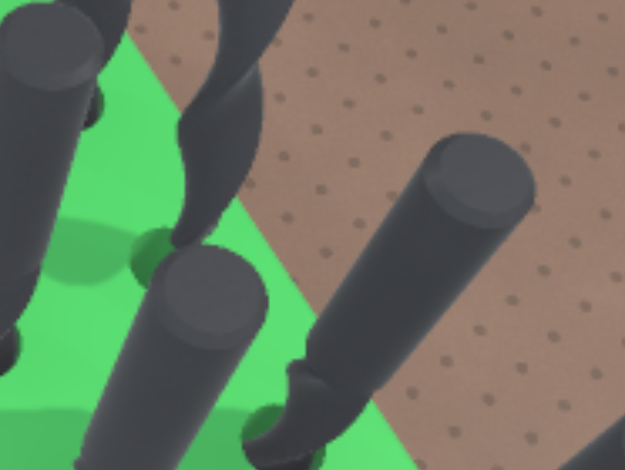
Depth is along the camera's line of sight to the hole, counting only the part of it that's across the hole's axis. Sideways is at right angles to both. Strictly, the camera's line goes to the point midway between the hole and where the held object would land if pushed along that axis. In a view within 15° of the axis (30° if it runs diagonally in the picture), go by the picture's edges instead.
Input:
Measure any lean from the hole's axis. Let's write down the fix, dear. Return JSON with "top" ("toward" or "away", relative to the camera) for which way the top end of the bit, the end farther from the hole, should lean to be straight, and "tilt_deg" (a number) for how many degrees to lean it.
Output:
{"top": "toward", "tilt_deg": 11}
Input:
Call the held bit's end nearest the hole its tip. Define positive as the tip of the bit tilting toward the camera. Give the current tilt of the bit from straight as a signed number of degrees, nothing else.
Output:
11
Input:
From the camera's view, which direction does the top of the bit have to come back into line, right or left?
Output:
Right
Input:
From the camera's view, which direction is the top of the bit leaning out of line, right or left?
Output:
Left
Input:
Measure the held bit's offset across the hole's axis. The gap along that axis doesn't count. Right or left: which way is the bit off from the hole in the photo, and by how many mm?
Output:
Right, 1.3 mm
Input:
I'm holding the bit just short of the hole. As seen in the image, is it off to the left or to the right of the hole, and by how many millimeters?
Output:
To the right, 1.3 mm
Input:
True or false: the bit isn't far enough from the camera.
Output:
False
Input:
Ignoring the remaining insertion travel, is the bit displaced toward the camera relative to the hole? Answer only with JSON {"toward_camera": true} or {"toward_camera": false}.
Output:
{"toward_camera": false}
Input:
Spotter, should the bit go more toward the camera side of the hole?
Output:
Yes
